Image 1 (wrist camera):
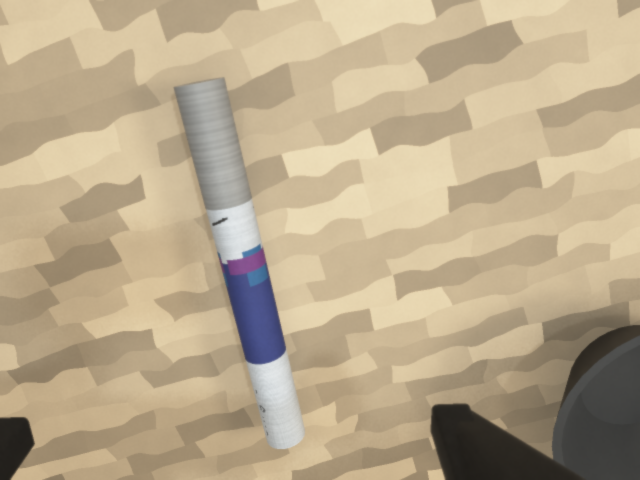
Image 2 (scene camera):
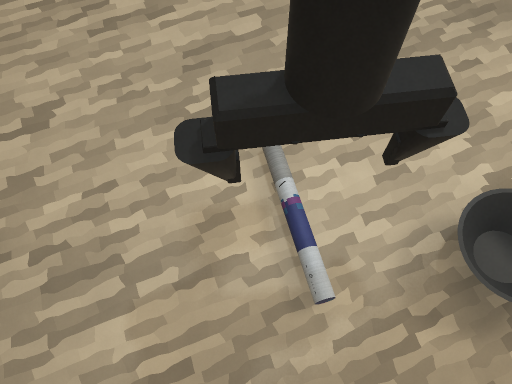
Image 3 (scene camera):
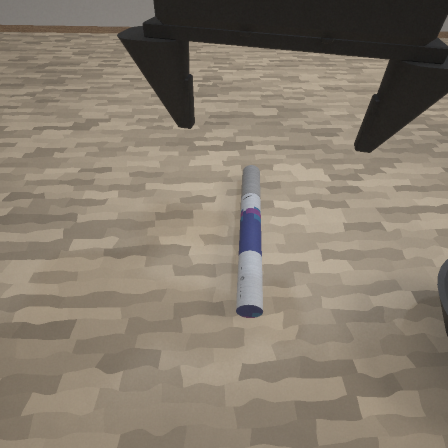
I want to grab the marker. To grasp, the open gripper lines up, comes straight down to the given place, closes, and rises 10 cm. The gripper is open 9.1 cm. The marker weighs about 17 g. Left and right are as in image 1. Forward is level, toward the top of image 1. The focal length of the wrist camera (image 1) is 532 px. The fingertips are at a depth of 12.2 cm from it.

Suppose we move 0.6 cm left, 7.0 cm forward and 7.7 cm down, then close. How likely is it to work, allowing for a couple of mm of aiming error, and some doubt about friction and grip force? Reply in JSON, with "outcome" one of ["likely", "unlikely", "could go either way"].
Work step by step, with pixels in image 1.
Open fingertips: [91, 85] and [378, 77]
Their height above the table: 0.7 cm
Way in: clear.
The fingers overlap it by 0.9 cm from their tips.
Width at the pads: 1.5 cm
Once gripped, the pads press on it head-on.
Weight: about 17 g
Center of mass: [247, 279], 6.9 cm horizontally from the middle of where it's gripped
The pads can hold that.
Answer: {"outcome": "likely"}
